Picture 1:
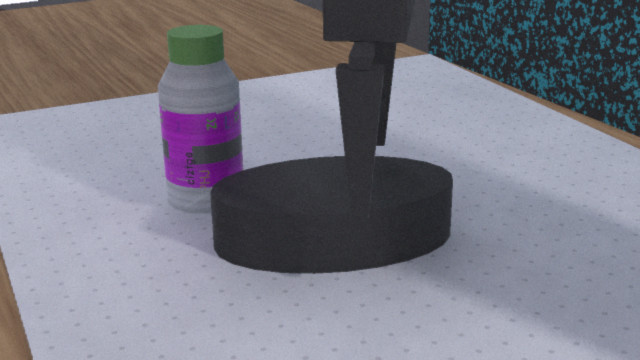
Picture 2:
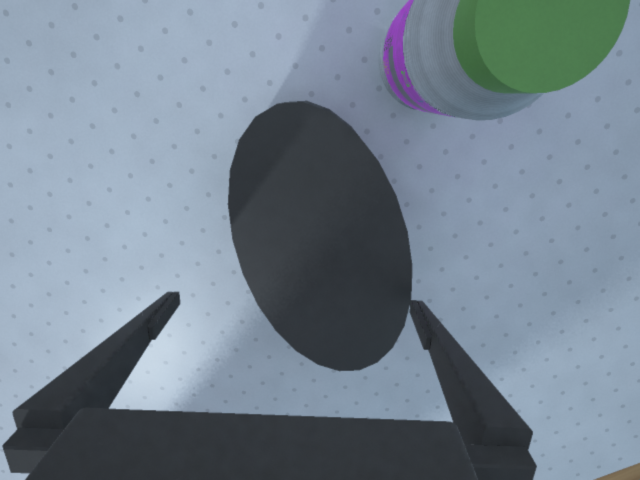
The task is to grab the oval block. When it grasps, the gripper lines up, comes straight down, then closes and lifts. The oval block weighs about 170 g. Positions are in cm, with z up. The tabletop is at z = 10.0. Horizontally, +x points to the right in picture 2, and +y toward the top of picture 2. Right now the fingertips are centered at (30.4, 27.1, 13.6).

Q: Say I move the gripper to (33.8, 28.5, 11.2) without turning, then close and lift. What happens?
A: A finger hits the oval block on the way in.

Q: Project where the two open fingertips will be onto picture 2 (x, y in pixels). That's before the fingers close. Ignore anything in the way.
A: (269, 243) and (478, 251)
